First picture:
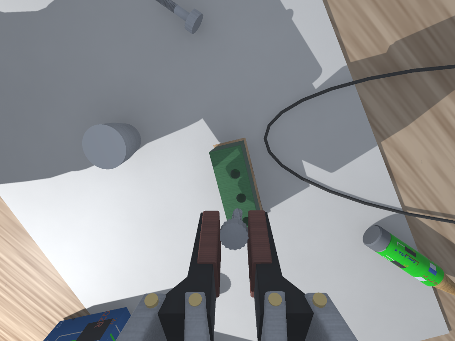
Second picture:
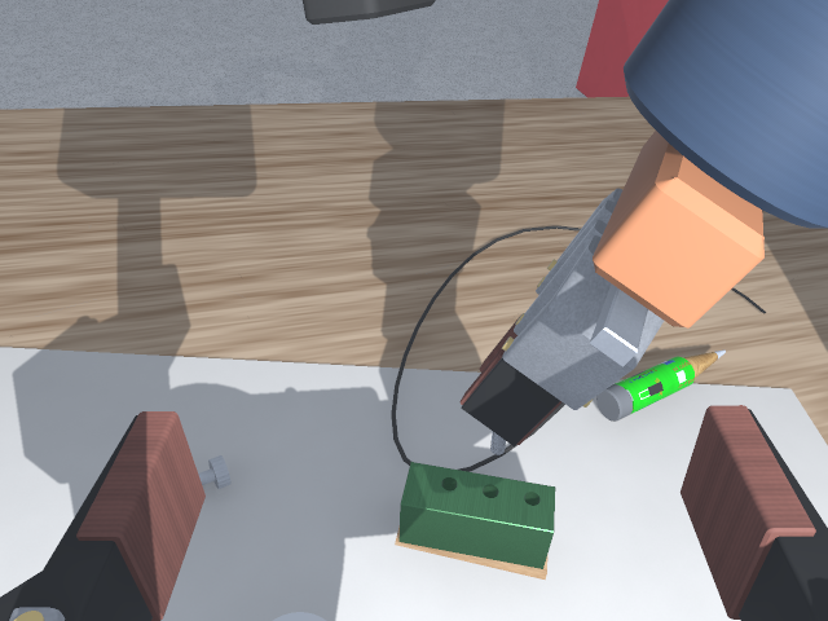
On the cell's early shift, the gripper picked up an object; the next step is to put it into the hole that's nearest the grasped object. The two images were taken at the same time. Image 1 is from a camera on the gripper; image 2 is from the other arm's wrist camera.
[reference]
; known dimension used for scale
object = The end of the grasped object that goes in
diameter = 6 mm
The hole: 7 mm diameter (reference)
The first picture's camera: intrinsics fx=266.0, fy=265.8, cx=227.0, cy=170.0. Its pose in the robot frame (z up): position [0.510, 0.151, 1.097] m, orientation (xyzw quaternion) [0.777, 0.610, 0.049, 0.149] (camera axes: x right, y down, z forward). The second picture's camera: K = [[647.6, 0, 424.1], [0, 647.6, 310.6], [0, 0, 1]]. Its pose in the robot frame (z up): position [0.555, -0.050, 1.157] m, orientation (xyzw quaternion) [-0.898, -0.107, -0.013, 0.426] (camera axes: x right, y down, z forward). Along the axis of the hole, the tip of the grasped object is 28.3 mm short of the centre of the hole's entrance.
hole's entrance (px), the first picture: [241, 198]
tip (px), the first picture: [237, 212]
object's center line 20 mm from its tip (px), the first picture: [235, 225]
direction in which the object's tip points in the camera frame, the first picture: [0.10, -0.19, 0.98]
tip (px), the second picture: [497, 449]
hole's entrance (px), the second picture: [490, 491]
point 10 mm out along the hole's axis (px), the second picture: [493, 477]
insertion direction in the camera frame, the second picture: [-0.04, 0.78, 0.63]
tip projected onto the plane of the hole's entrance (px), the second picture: [490, 491]
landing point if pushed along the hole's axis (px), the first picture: [241, 197]
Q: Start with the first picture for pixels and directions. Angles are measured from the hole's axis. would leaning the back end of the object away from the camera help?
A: yes
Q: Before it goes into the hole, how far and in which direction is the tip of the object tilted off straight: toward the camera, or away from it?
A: 2° away from the camera
